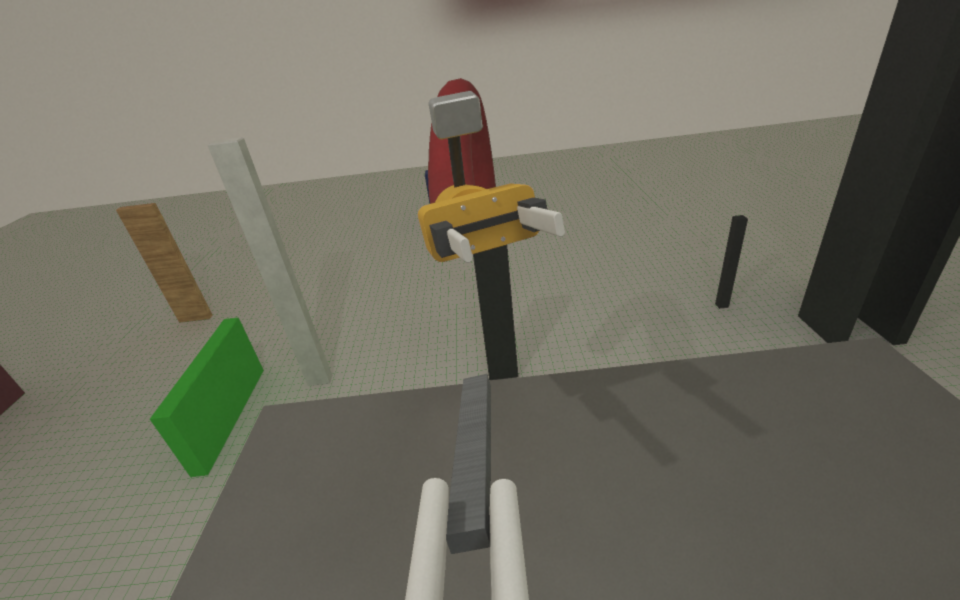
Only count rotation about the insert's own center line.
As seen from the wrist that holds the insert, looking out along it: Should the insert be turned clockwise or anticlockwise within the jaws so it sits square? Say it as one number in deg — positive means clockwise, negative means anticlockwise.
16

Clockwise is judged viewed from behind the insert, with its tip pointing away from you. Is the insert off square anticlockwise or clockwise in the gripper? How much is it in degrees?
Anticlockwise, 16 degrees

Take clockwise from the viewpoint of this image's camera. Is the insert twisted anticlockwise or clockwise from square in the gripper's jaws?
Anticlockwise

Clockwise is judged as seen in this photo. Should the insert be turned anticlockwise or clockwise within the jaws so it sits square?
Clockwise
